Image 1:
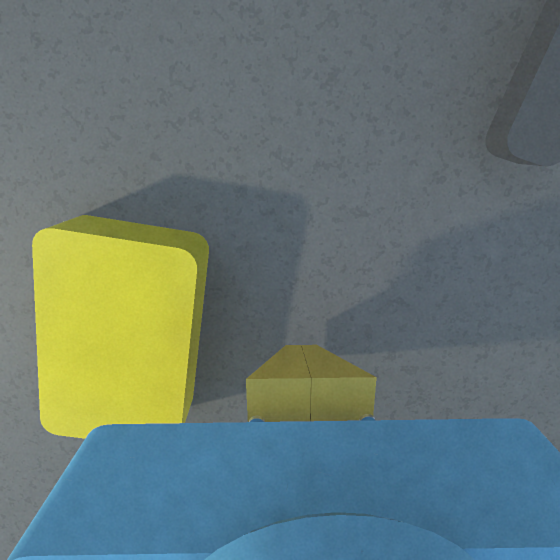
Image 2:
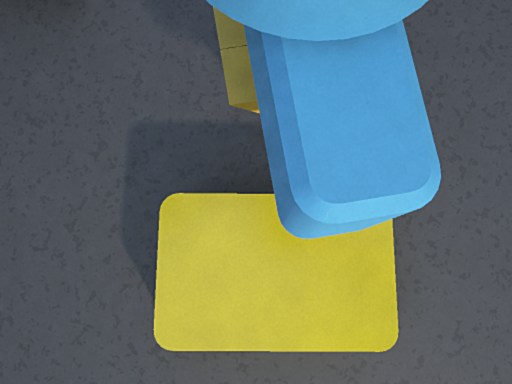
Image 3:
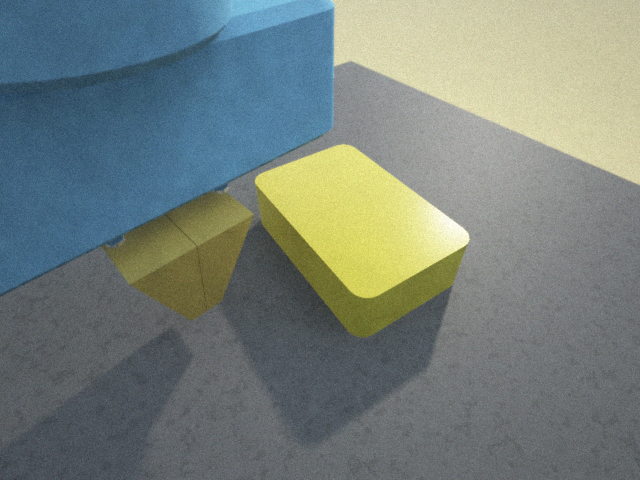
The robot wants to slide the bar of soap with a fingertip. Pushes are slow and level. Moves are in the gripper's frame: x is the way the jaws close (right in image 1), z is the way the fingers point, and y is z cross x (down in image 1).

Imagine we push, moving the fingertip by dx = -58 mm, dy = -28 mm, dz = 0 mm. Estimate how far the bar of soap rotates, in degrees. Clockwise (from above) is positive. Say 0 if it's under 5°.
-15

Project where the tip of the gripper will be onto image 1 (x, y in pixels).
(166, 306)

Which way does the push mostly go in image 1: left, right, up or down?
left

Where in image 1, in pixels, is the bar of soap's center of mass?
(125, 334)

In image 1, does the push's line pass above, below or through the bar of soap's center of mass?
Above it
